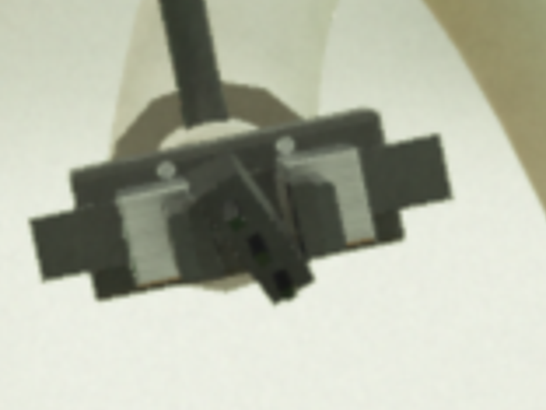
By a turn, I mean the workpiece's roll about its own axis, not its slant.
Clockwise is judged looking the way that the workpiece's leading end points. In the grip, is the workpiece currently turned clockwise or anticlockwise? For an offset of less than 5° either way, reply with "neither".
Clockwise

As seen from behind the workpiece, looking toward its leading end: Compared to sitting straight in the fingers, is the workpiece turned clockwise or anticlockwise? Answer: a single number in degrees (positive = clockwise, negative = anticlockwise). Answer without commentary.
22.6
